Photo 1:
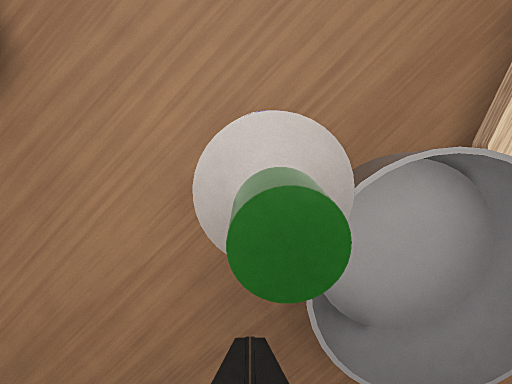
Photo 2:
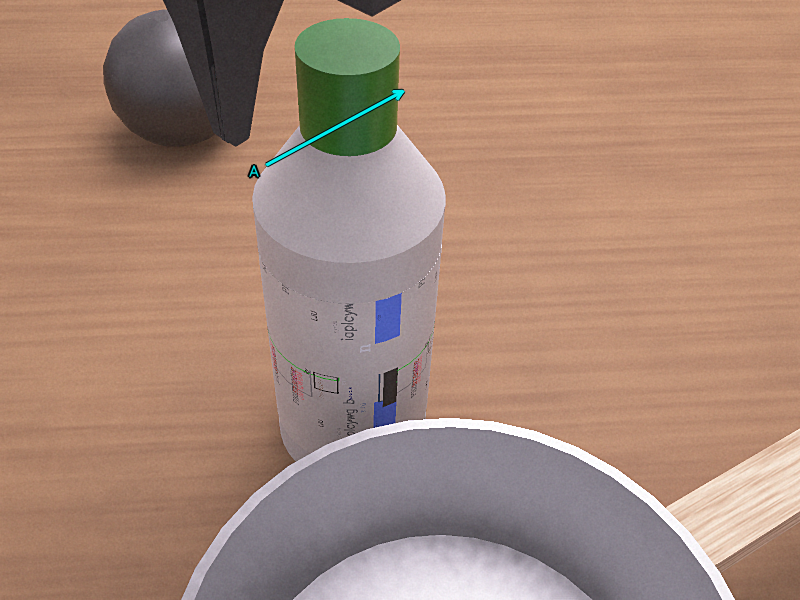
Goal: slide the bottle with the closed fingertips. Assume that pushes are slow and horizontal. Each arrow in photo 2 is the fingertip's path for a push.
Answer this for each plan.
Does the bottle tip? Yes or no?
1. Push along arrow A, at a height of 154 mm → Yes
